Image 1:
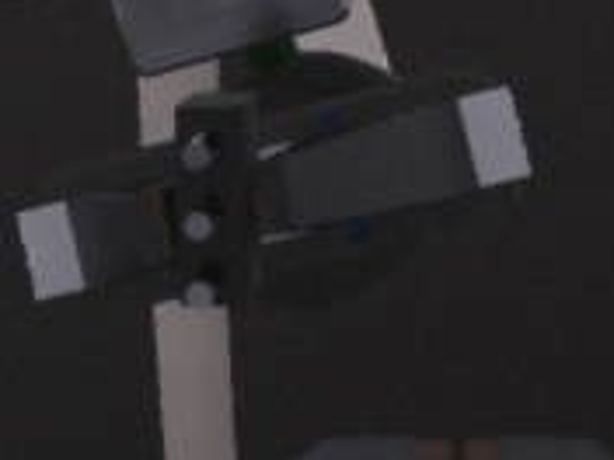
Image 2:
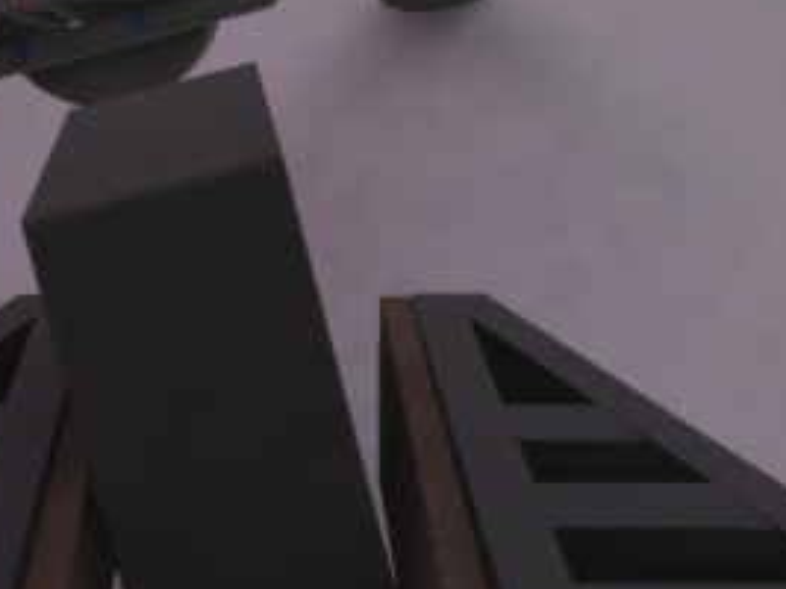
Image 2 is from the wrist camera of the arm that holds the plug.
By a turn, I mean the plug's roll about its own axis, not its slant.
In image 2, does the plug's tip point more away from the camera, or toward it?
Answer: away
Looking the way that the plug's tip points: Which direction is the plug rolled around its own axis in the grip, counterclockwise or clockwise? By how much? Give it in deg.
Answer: counterclockwise, 14°
